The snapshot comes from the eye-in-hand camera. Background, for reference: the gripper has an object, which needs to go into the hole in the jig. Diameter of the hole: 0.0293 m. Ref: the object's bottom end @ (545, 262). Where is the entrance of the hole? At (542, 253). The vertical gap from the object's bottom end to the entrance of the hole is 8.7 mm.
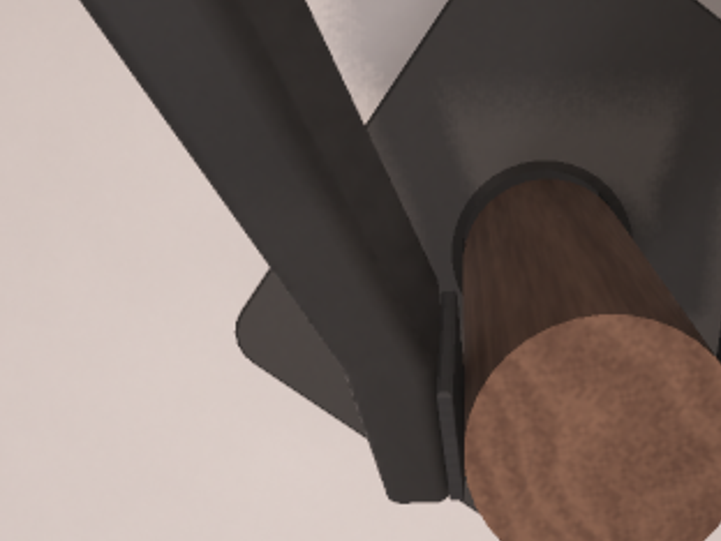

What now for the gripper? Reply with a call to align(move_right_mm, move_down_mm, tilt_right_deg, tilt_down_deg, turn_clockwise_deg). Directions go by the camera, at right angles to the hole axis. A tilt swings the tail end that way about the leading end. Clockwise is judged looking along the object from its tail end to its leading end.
align(0.0, 0.0, 0, 0, 0)
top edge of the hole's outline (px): (544, 171)
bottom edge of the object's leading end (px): (543, 342)
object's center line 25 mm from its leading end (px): (555, 294)
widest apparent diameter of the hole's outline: 162 px
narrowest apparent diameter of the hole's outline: 156 px
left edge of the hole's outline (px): (462, 252)
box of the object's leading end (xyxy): [463, 179, 628, 342]
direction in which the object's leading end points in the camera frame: [0.02, -0.35, 0.94]
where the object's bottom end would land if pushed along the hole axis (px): (542, 252)
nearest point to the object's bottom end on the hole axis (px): (545, 262)
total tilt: 0°
